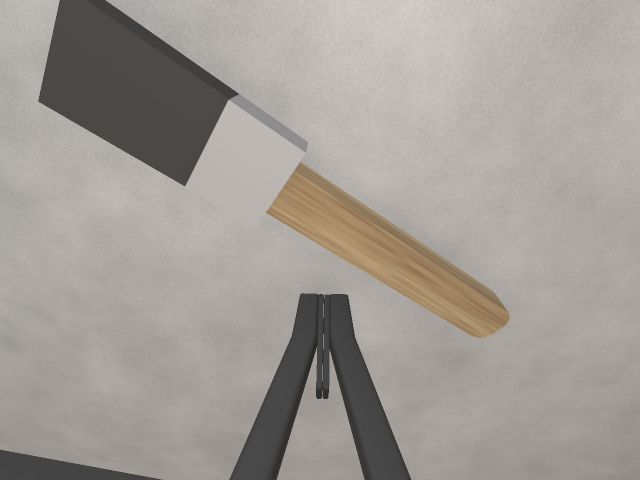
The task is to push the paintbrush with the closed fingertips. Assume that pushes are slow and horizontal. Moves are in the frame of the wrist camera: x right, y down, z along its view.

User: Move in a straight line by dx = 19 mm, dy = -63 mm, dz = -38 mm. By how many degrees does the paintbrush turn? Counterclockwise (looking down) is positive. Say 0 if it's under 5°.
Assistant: 39

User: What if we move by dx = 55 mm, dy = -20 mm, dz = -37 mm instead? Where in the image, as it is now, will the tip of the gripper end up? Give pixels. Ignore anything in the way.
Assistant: [509, 259]
